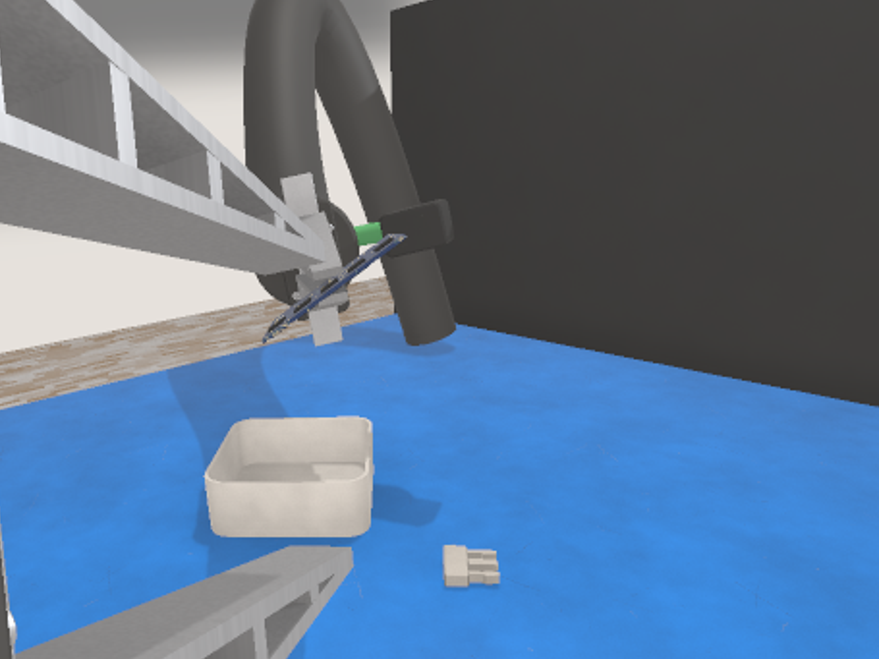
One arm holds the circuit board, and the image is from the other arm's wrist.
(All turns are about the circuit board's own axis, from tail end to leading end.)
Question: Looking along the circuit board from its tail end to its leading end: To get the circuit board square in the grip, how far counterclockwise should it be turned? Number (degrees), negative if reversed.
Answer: 25
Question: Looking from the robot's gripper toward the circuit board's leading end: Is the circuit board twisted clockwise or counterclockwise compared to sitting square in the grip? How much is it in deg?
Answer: 25° clockwise
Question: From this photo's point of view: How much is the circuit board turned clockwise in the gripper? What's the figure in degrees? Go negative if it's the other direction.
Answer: -25
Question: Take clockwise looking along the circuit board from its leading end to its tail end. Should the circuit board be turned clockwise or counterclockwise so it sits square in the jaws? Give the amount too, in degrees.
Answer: 25° clockwise
